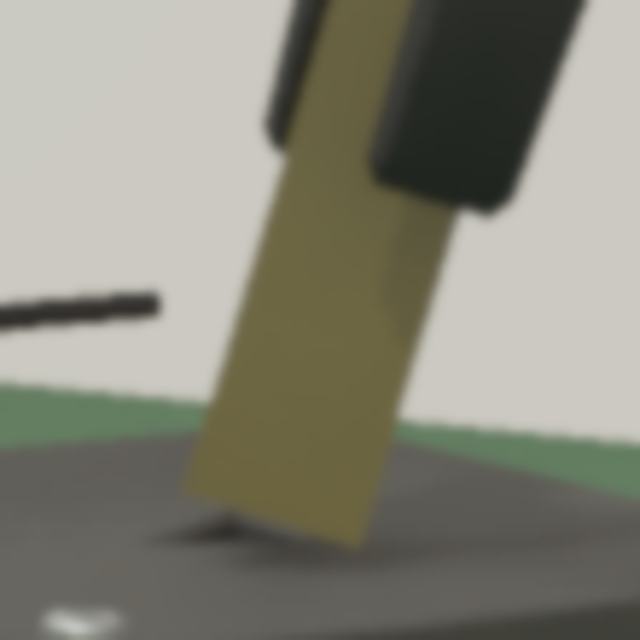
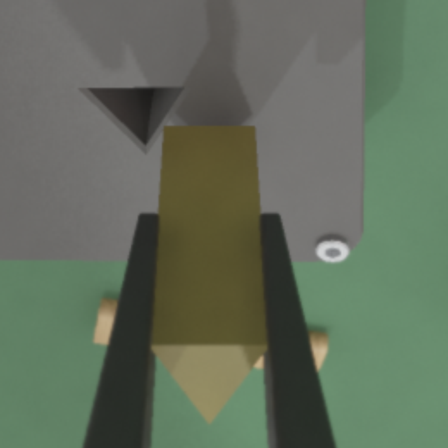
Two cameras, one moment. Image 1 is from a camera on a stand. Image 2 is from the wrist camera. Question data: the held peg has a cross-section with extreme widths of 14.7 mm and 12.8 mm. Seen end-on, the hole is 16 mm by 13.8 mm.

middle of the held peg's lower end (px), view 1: (269, 515)
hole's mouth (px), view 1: (243, 532)
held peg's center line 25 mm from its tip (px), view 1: (359, 217)
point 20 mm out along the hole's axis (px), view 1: (244, 292)
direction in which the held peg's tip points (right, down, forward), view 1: [-0.29, 0.96, -0.03]
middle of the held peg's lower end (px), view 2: (209, 148)
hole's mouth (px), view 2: (138, 110)
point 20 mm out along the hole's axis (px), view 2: (123, 205)
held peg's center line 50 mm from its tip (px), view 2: (209, 350)
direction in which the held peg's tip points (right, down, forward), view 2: [0.00, -0.48, 0.87]
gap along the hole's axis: 3.7 mm
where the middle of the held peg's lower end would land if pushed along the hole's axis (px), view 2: (210, 132)
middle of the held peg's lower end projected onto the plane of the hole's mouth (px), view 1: (269, 560)

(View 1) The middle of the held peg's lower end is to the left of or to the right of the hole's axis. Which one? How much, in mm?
right, 2.1 mm

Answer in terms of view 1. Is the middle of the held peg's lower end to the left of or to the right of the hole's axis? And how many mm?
right, 2.1 mm

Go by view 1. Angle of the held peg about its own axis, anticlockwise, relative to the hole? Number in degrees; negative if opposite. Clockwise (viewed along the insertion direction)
-4

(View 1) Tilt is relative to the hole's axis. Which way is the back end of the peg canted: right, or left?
It's canted right.

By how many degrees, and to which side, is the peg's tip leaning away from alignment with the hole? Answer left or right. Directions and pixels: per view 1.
17 degrees, left

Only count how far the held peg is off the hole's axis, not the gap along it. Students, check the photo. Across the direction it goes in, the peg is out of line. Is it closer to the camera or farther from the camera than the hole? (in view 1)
Closer

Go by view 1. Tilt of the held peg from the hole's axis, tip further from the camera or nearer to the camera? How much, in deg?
nearer, 5 degrees

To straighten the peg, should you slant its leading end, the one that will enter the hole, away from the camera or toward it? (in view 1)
away

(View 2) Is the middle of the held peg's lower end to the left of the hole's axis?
no

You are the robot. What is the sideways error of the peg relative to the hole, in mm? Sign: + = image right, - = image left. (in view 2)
+12.2 mm

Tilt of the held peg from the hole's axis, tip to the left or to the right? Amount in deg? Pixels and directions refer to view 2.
left, 2 degrees

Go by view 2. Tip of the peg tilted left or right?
Left
